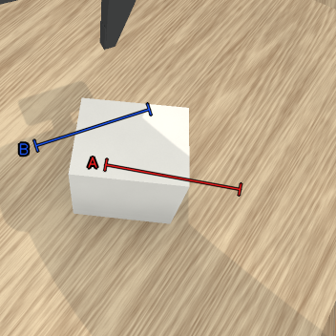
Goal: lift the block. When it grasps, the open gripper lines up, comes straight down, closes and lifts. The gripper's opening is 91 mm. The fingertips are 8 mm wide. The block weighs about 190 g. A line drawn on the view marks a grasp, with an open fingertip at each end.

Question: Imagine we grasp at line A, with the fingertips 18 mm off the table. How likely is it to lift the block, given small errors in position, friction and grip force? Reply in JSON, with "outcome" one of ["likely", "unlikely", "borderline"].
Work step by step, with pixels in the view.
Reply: Open fingertips: [105, 164] and [239, 189]
Way in: a finger hits the block at [107, 127].
Answer: {"outcome": "unlikely"}
